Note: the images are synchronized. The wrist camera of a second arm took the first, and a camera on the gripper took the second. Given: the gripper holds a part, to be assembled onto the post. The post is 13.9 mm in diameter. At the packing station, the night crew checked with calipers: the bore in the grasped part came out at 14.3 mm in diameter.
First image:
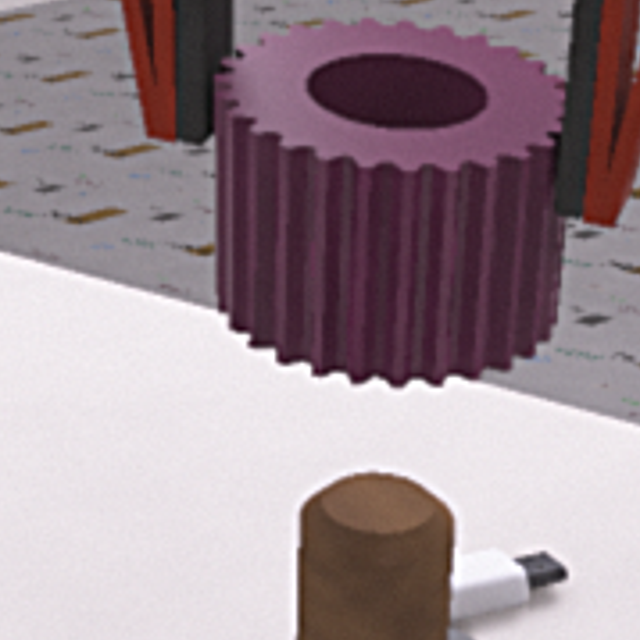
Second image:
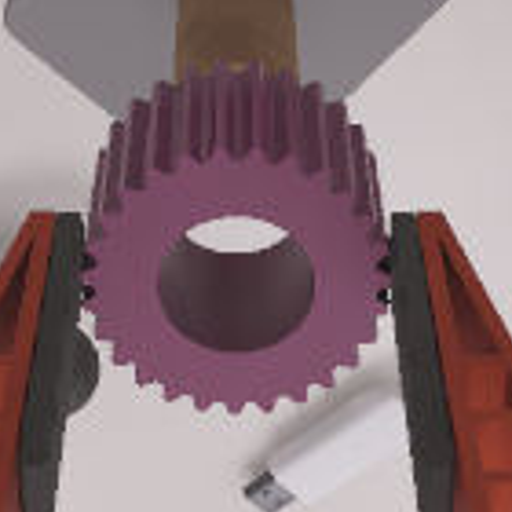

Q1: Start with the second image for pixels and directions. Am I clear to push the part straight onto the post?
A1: Yes. It's lined up and straight, so push it straight on.
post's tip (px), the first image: [378, 501]
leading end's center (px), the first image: [387, 302]
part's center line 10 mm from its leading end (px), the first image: [392, 191]
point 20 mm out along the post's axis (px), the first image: [387, 298]
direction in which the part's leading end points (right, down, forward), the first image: [-0.12, 0.76, 0.63]
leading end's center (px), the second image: [236, 190]
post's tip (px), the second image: [236, 105]
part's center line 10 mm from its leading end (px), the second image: [236, 240]
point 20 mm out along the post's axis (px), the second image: [236, 193]
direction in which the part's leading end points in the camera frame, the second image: [0.00, -0.50, 0.87]
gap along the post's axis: 19.7 mm
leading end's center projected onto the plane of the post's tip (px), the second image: [235, 104]
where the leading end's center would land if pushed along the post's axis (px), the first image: [378, 502]
